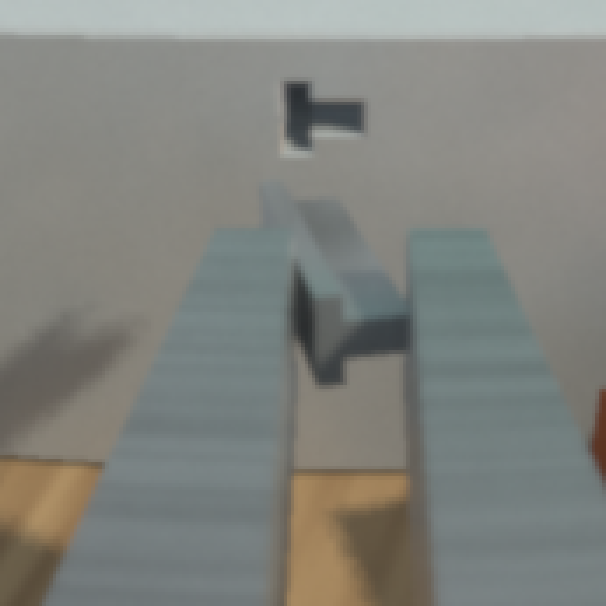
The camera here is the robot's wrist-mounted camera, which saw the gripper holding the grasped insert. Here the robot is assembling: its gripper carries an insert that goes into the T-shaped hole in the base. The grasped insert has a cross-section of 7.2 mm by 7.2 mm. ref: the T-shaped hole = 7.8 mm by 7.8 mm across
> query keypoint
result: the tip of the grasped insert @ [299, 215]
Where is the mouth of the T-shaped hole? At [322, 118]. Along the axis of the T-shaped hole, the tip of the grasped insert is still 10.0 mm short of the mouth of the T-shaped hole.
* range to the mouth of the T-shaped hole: 12.6 cm
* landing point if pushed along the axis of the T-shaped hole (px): [303, 160]
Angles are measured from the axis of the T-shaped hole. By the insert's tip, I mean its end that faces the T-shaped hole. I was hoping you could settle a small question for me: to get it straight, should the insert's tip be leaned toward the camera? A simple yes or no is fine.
Yes
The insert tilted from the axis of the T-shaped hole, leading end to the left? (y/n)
yes
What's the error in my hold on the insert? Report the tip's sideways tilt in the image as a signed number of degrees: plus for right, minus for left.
-11°
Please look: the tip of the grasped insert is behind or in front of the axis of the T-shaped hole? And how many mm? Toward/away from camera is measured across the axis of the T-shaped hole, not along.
behind, 4.9 mm
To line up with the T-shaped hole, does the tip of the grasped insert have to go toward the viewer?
yes
